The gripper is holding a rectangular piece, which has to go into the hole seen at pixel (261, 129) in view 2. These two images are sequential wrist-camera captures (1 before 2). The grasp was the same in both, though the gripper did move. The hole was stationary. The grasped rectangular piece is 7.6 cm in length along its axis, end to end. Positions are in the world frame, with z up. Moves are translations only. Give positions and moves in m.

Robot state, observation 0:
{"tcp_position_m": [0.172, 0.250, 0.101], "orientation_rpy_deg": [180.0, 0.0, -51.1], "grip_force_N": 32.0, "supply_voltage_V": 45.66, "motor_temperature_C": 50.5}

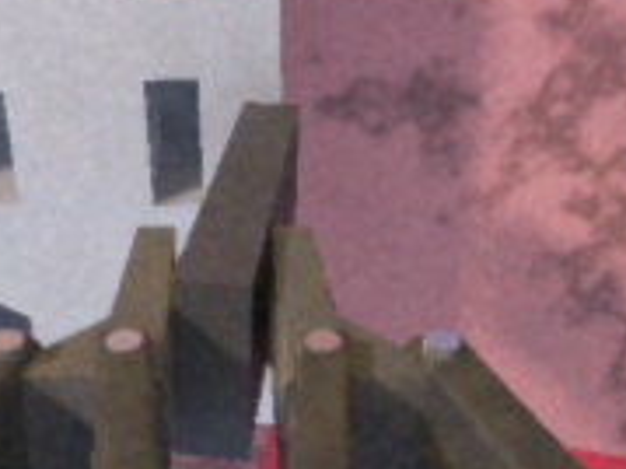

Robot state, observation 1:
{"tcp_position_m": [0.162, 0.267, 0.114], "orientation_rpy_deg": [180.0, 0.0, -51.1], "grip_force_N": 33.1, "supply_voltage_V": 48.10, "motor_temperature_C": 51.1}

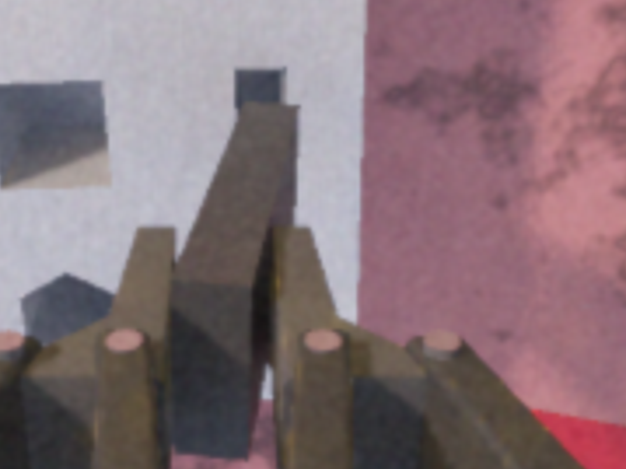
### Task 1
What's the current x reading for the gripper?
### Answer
0.162
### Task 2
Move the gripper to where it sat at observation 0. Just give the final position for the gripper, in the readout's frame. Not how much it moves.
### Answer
[0.172, 0.250, 0.101]
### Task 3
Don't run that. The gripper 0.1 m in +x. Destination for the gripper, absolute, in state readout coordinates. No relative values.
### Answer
[0.262, 0.267, 0.114]
